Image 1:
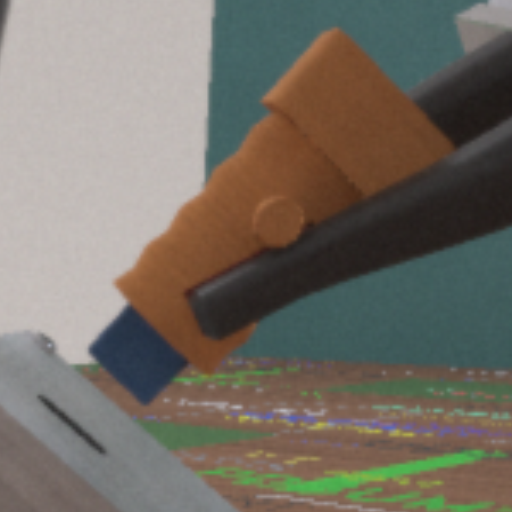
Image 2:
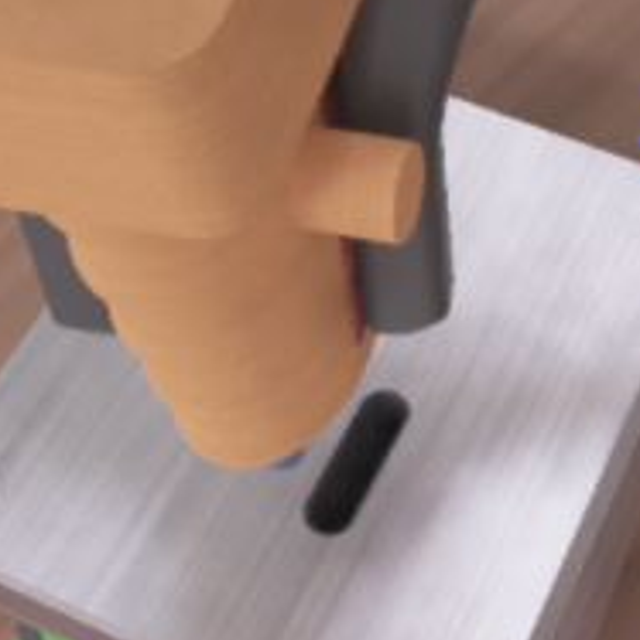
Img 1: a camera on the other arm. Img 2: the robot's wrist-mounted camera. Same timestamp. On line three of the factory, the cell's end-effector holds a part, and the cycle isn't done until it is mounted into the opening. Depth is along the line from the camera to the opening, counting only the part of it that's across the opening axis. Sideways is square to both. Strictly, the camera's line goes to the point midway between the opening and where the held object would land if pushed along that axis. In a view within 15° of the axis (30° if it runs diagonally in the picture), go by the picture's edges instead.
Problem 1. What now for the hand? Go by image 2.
Tilt the part's back end 4 deg nearer to the camera, pivoting on its tip. Turn it 12 deg clockwise, as seen from its back end. Shift the part 2.6 mm to the right and 4.1 mm nearer to the camera. Then push it straight in.
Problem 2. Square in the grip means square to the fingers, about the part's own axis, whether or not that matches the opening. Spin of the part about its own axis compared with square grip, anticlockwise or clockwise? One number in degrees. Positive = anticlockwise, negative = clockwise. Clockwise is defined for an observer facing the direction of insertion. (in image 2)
-11
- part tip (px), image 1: [116, 378]
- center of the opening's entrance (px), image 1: [72, 424]
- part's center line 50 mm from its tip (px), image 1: [307, 176]
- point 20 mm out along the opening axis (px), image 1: [136, 345]
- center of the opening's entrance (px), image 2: [357, 460]
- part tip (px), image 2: [302, 401]
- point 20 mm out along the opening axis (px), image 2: [325, 391]
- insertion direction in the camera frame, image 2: [-0.01, 0.48, 0.88]
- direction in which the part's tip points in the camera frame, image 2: [0.00, 0.55, 0.84]
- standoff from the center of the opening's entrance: 11.8 mm
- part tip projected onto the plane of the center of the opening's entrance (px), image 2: [322, 441]
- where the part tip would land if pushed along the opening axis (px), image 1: [79, 423]
